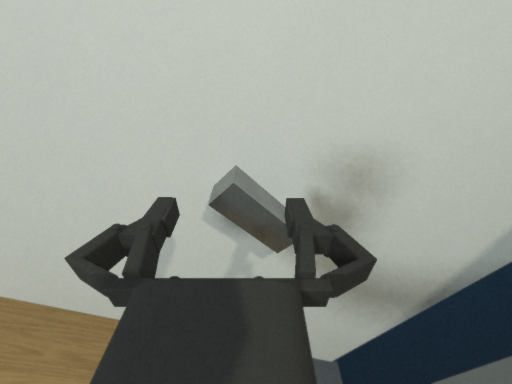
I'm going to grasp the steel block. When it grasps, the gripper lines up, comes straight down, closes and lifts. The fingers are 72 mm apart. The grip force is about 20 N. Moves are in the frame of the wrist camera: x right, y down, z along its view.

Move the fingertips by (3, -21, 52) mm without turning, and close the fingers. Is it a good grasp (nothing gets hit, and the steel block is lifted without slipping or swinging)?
No.

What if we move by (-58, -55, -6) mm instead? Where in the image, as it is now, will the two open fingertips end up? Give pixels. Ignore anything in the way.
(84, 120) and (196, 121)

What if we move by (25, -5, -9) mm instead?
(212, 200) and (326, 200)

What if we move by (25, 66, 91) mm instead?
(230, 261) and (297, 261)

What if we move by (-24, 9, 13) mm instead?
(151, 217) and (249, 217)

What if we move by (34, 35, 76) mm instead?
(238, 236) and (309, 236)

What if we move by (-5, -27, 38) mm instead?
(188, 171) and (273, 172)
